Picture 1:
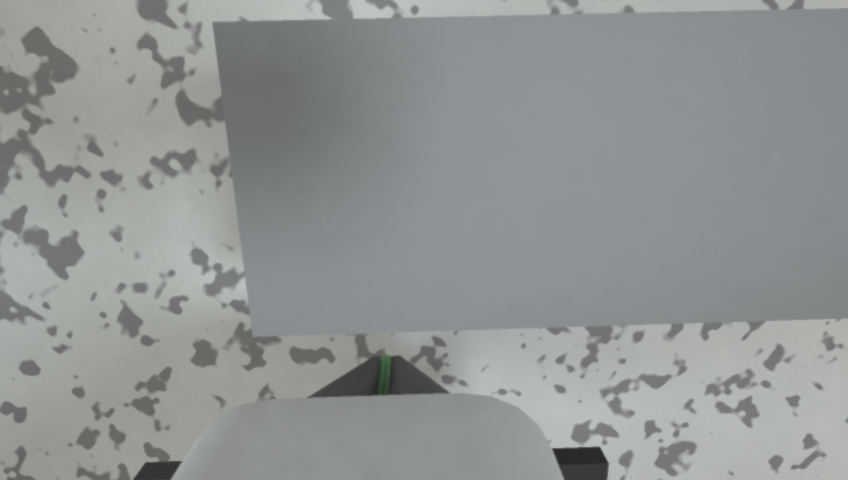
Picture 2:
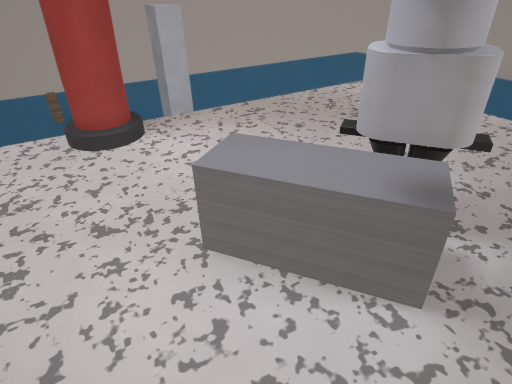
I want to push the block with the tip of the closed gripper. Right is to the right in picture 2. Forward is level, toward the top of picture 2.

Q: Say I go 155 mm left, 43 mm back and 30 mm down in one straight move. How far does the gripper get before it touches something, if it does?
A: About 22 mm
